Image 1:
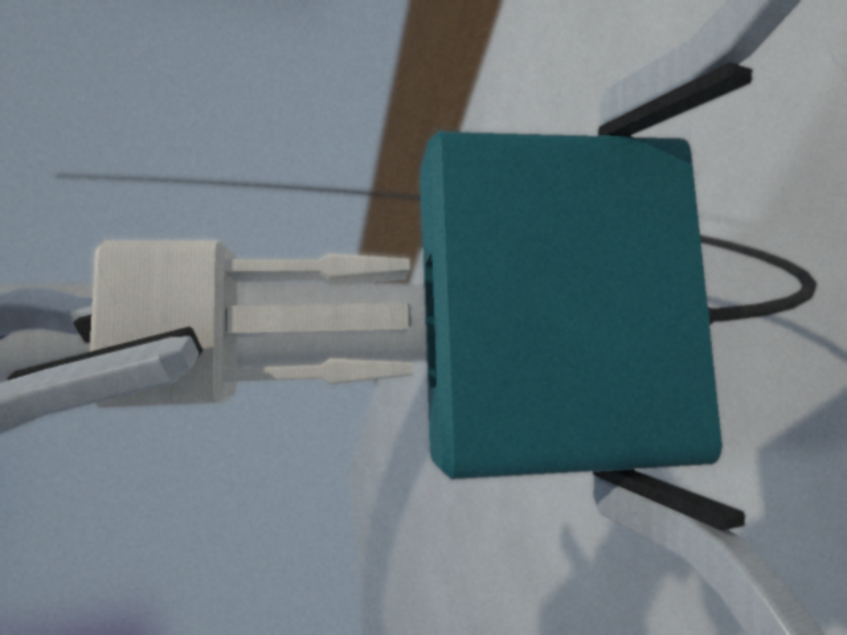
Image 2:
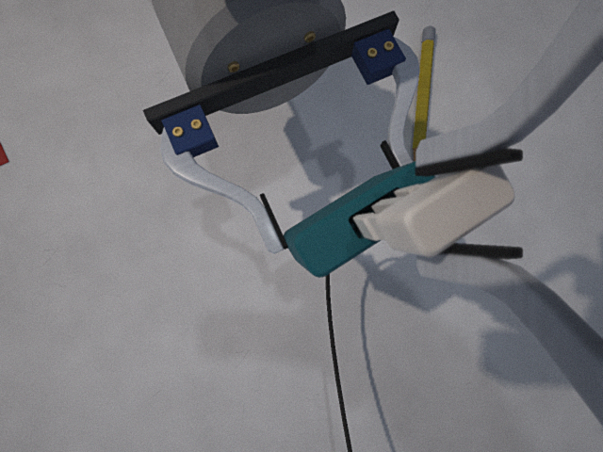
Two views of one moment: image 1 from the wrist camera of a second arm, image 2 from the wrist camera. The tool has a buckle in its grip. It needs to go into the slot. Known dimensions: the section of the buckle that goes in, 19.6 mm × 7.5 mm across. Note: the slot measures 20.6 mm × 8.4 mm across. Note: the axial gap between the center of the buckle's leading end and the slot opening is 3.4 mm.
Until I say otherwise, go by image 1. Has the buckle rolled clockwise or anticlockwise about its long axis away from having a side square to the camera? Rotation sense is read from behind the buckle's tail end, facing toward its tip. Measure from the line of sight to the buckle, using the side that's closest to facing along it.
Anticlockwise

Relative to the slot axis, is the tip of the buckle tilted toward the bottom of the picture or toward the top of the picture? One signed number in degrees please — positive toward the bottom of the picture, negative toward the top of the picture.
0

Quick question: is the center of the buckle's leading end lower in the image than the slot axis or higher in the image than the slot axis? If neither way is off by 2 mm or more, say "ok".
ok

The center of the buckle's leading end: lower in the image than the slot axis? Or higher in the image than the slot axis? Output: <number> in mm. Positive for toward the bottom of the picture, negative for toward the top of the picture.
-0.4

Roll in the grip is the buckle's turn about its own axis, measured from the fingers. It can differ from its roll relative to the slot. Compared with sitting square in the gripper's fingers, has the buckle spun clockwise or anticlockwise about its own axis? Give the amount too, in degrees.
31° anticlockwise

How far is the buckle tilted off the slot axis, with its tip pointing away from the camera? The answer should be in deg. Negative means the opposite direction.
0
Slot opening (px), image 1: (430, 321)
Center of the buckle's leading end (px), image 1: (409, 318)
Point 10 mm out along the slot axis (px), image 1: (366, 322)
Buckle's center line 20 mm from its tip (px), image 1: (277, 321)
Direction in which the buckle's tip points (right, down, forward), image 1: [0.99, -0.02, 0.13]
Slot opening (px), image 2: (379, 213)
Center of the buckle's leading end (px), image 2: (382, 213)
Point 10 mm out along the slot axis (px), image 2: (391, 212)
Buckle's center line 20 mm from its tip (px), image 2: (409, 211)
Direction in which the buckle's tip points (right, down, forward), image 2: [-0.14, -0.01, 0.99]
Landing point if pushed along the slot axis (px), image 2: (378, 213)
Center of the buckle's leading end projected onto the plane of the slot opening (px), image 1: (430, 318)
